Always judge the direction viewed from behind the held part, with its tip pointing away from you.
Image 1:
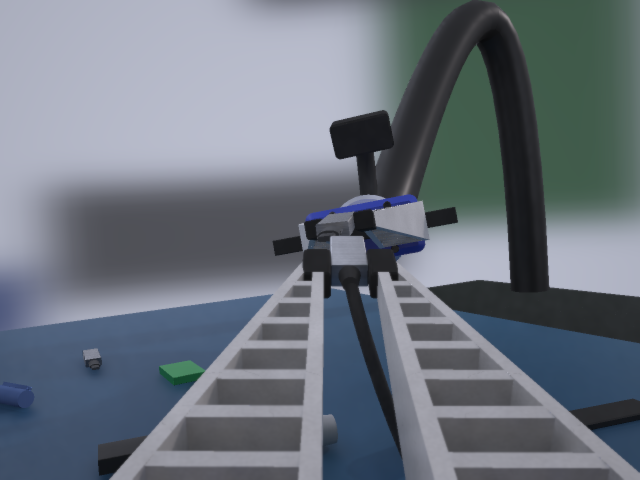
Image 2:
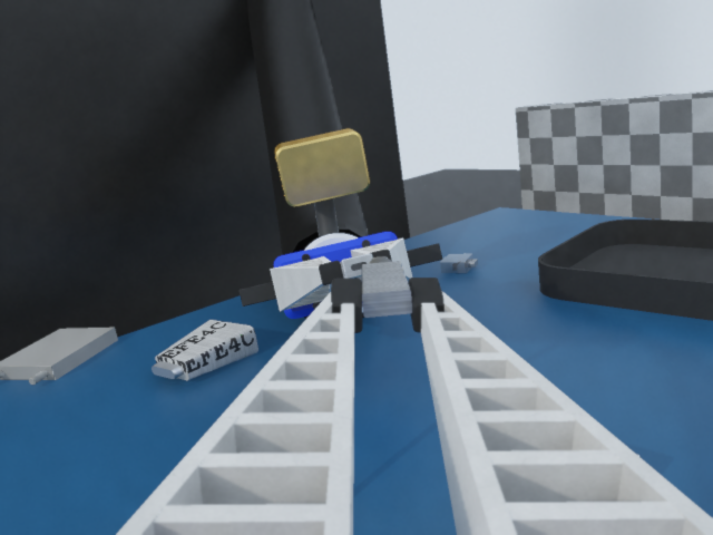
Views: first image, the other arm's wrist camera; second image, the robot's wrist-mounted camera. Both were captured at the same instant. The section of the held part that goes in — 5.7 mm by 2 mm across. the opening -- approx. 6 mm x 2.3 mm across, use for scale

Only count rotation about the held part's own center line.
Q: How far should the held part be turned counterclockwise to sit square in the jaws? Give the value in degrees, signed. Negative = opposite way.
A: -5
